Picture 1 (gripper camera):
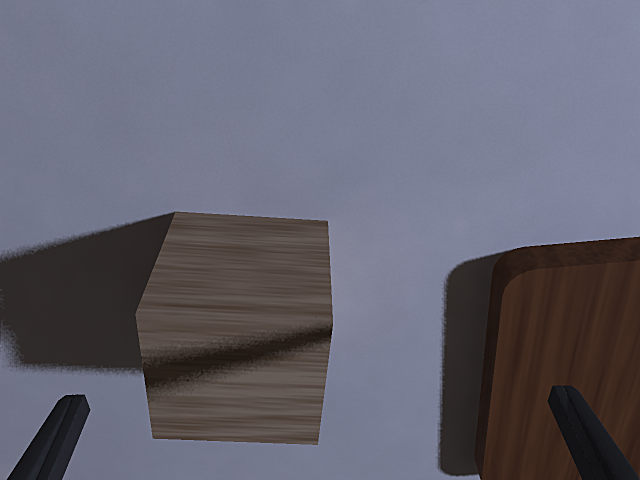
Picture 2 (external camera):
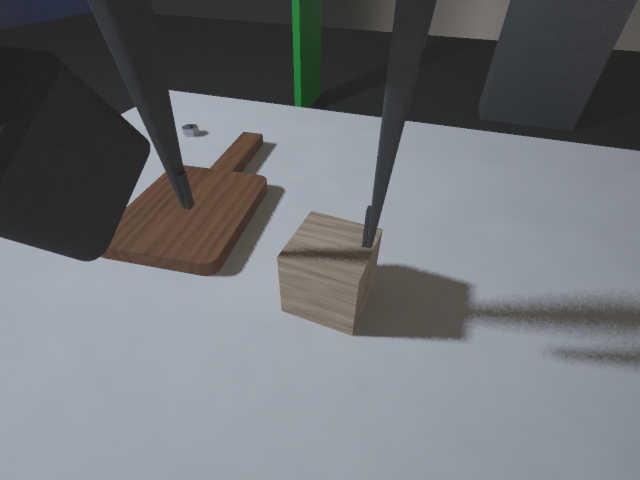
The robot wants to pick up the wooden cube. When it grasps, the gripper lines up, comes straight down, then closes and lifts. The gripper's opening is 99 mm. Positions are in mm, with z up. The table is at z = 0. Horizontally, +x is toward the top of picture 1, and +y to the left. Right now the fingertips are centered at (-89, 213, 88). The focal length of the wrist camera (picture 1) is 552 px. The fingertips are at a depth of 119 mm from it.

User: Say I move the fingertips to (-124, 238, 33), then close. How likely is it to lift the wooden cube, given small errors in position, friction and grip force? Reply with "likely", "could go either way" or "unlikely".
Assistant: likely

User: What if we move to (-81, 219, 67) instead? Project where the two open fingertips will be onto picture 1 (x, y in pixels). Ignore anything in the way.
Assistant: (85, 306) and (501, 299)
